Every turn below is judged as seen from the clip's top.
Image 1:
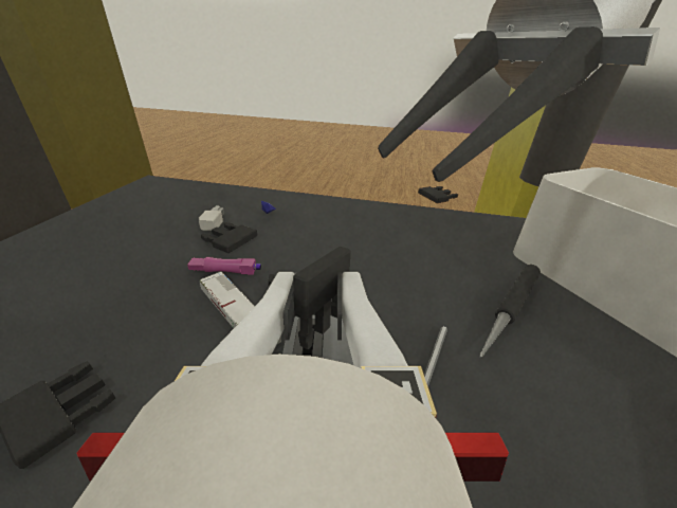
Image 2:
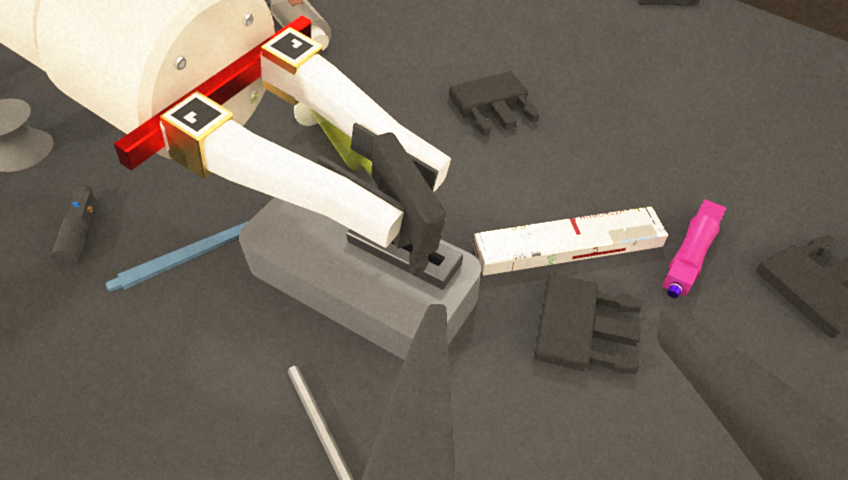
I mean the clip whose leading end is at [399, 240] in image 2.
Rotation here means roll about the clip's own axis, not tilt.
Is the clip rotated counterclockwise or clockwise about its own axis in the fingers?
Clockwise
